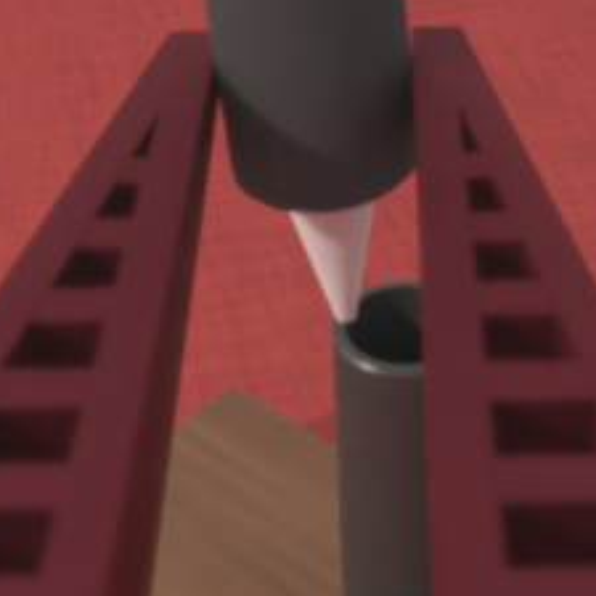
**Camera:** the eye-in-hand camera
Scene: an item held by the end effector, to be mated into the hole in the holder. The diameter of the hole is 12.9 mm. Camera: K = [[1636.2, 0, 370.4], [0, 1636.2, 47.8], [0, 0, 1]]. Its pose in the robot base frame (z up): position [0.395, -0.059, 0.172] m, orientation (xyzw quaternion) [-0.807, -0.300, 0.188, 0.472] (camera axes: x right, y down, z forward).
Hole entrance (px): (406,324)
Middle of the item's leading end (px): (346,316)
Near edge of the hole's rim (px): (408,364)
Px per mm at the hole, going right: 9.6
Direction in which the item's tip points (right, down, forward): [0.10, 0.89, 0.44]
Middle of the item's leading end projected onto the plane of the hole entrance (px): (349,404)
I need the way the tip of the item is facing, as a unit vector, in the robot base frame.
[0.09, 0.01, -1.00]
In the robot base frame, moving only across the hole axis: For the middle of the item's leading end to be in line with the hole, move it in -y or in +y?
+y
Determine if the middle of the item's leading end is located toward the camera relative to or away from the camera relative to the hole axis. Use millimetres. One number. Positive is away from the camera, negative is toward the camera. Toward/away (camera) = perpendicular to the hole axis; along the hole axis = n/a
-12.2
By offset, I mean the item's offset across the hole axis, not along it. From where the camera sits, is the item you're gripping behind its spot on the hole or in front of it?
In front
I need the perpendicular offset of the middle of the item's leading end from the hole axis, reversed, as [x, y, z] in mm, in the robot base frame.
[-3.7, 13.0, 0.0]
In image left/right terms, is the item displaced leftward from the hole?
Yes
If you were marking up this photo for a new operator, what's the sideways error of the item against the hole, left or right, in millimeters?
Left, 6.0 mm
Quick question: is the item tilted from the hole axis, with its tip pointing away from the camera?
No
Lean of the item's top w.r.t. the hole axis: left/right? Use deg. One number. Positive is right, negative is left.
-4
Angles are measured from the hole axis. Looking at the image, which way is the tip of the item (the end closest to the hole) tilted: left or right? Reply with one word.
right
